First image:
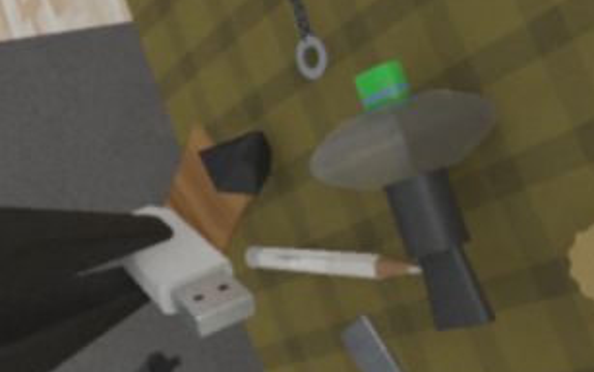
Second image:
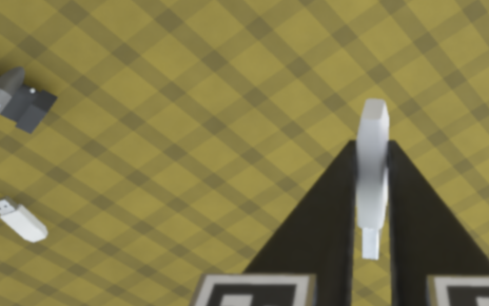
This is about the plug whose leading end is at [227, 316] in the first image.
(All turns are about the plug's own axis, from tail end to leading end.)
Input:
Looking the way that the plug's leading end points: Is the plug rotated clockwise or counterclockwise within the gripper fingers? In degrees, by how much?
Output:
Clockwise, 7 deg

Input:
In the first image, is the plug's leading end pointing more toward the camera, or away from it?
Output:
Toward
